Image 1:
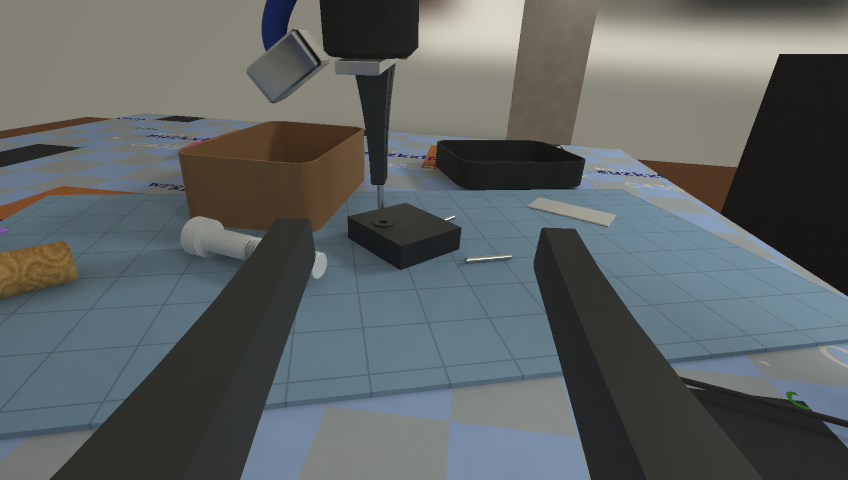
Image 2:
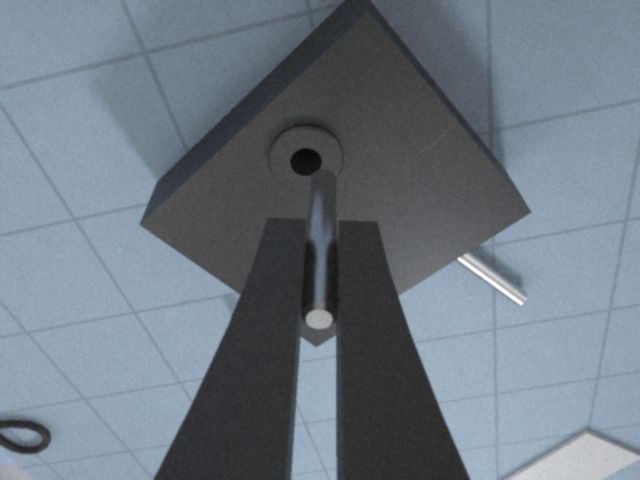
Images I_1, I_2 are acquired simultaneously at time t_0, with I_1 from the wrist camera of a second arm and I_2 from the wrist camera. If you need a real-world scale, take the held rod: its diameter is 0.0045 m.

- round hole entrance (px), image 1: [382, 221]
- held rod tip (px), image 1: [381, 208]
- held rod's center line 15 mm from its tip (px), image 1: [380, 187]
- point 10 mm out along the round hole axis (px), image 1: [383, 208]
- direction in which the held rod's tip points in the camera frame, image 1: [-0.02, 0.89, 0.46]
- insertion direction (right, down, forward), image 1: [-0.06, 0.91, 0.41]
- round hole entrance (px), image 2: [306, 162]
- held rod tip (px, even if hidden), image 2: [323, 178]
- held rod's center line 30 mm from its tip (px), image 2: [319, 296]
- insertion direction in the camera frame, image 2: [-0.03, -0.62, 0.79]
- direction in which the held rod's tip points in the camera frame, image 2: [0.02, -0.59, 0.81]
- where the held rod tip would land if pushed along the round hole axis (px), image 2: [321, 153]
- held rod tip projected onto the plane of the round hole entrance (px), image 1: [380, 220]
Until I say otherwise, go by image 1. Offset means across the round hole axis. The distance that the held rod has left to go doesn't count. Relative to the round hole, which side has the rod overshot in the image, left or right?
Left
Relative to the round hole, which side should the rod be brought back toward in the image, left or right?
Right
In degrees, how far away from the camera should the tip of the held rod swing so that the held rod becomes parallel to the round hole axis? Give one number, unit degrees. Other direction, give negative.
-2.8
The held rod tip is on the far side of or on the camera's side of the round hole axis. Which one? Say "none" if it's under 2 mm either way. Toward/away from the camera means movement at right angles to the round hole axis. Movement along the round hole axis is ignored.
far side
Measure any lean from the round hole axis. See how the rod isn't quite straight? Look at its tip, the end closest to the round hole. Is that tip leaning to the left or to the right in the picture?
Right
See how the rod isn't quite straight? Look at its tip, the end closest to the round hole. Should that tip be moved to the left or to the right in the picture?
Left
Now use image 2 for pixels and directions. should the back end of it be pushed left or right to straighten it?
right
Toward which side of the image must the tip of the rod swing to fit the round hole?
Left
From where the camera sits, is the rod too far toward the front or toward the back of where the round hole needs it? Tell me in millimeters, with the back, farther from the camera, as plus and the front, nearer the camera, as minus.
-1.7 mm
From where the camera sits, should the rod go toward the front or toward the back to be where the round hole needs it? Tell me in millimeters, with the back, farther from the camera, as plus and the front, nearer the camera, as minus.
+1.7 mm
